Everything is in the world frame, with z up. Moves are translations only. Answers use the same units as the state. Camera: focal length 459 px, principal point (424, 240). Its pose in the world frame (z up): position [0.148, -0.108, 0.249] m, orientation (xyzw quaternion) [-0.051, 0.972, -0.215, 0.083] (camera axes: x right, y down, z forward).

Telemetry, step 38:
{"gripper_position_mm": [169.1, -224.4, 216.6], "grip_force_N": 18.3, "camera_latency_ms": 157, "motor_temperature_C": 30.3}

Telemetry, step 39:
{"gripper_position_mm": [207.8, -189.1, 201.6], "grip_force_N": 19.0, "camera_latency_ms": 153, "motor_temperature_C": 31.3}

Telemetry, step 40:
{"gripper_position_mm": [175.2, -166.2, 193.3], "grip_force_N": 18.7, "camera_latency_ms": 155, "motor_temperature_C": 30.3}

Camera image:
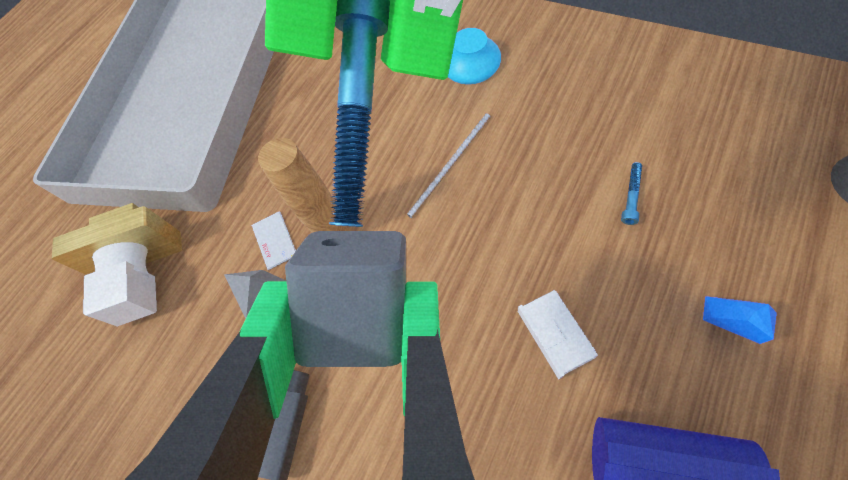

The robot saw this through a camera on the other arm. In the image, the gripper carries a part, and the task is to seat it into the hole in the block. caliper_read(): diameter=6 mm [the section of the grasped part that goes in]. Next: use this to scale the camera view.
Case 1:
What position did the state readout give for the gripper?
[175.2, -166.2, 193.3]
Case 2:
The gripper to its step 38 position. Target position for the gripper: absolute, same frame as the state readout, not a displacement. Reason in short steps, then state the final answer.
Now at [175.2, -166.2, 193.3]
Move by [-6.1, -58.2, 23.3]
x: 175.2 - 6.1 = 169.1
y: -166.2 - 58.2 = -224.4
z: 193.3 + 23.3 = 216.6
Answer: [169.1, -224.4, 216.6]
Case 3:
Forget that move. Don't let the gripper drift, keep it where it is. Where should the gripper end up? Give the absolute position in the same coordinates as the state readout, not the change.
[175.2, -166.2, 193.3]
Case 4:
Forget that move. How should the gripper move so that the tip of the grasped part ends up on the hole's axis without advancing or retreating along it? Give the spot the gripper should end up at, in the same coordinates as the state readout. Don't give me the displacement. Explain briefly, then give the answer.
Now at [175.2, -166.2, 193.3]
Move by [20.6, -29.4, -30.6]
x: 175.2 + 20.6 = 195.8
y: -166.2 - 29.4 = -195.6
z: 193.3 - 30.6 = 162.7
Answer: [195.8, -195.6, 162.7]
